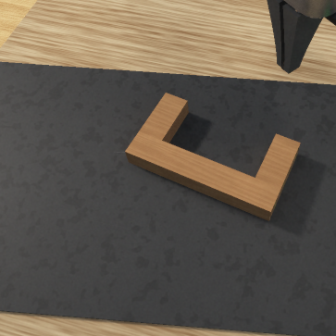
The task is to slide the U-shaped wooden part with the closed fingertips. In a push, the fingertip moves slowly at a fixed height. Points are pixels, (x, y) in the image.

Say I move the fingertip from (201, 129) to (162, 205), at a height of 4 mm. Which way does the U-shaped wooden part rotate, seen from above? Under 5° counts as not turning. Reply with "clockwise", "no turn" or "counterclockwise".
counterclockwise
